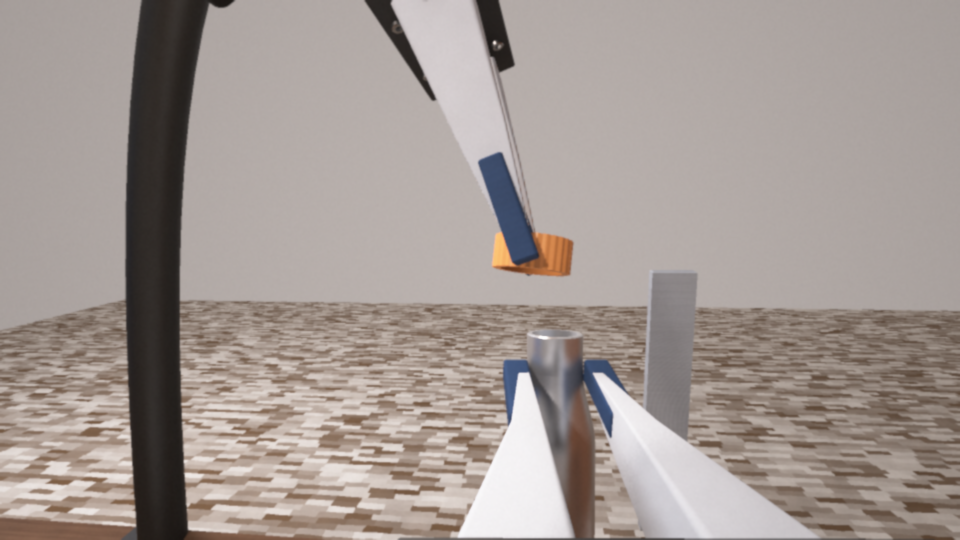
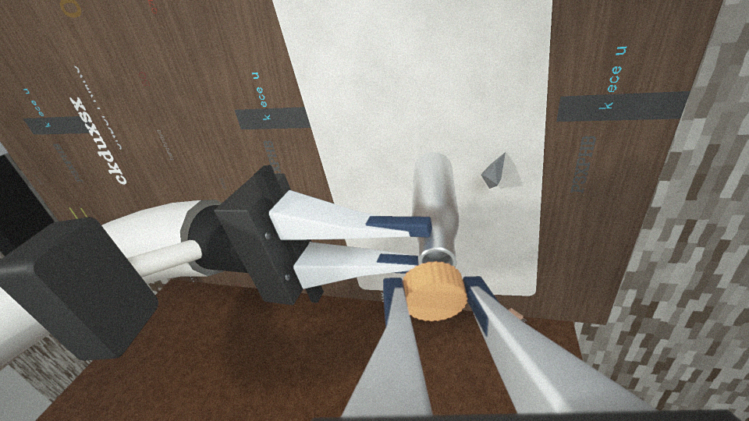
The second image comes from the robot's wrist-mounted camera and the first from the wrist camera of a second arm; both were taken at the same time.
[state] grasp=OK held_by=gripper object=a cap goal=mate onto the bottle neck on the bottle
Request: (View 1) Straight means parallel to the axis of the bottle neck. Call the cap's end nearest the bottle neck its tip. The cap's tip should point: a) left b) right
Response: b
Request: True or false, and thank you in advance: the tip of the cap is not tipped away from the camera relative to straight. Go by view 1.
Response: True
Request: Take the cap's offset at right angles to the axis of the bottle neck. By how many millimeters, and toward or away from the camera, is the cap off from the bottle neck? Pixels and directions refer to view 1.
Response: 3.3 mm toward the camera.
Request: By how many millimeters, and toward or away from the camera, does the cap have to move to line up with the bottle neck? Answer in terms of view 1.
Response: 3.3 mm away from the camera.
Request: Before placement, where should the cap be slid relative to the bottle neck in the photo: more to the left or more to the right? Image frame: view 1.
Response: It should be slid more to the right.
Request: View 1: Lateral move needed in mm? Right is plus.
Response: 8.6 mm
